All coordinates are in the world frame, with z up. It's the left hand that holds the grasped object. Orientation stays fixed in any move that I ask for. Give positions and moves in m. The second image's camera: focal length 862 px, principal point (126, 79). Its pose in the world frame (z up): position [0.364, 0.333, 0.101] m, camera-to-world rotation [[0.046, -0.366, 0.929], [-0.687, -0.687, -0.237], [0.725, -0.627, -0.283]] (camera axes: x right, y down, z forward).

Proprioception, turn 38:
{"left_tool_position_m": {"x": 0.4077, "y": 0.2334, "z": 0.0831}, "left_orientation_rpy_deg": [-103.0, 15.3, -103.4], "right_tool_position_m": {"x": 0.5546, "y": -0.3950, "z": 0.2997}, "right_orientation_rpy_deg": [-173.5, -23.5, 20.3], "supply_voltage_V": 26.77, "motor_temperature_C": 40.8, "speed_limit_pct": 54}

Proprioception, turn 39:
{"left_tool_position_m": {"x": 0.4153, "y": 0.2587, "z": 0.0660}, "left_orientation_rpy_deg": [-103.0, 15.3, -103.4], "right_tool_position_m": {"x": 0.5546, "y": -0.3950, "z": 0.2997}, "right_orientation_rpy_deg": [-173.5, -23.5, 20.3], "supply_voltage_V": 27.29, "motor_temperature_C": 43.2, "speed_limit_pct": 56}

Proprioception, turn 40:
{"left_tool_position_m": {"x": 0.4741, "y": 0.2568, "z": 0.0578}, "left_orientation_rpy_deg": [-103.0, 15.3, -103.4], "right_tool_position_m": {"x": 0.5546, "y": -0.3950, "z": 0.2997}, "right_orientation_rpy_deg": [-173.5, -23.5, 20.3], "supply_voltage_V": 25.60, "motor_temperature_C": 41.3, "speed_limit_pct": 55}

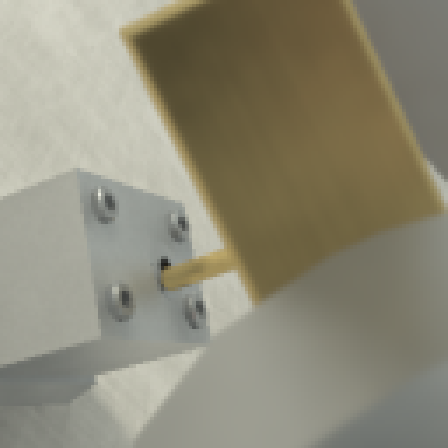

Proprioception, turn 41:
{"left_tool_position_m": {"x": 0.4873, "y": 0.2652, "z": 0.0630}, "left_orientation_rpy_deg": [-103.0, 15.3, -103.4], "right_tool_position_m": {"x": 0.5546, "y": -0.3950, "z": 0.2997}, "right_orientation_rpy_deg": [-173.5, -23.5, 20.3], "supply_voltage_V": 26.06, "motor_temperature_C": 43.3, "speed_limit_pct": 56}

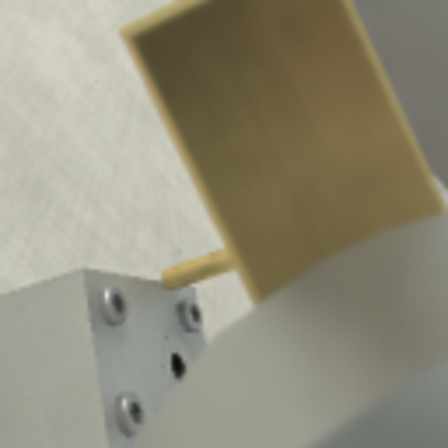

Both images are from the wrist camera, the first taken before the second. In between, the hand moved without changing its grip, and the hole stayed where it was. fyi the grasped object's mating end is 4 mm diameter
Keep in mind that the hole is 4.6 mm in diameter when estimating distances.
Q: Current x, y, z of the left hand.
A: {"x": 0.4873, "y": 0.2652, "z": 0.0630}

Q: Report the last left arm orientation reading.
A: [-103.0, 15.3, -103.4]

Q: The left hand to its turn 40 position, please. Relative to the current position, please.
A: {"x": -0.0132, "y": -0.0084, "z": -0.0052}

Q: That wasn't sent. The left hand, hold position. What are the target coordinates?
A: {"x": 0.4873, "y": 0.2652, "z": 0.0630}
